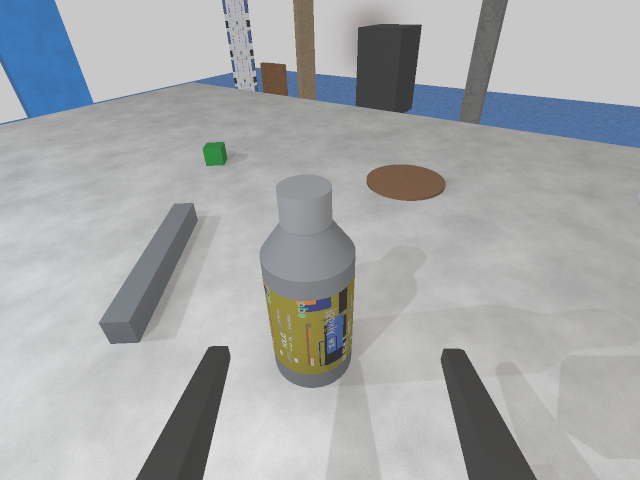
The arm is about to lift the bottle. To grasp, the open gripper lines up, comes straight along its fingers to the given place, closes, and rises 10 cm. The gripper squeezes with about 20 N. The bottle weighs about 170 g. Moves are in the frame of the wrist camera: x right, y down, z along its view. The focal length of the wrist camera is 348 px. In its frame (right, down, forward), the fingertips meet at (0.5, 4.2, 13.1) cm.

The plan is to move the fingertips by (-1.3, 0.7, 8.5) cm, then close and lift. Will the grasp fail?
No.

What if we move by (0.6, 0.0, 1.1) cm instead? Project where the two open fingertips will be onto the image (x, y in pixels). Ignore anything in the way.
(249, 342) and (446, 345)

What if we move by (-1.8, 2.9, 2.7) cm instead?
(204, 396) and (380, 399)

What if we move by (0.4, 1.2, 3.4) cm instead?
(255, 353) and (424, 355)

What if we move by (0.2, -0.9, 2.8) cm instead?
(248, 312) and (423, 313)
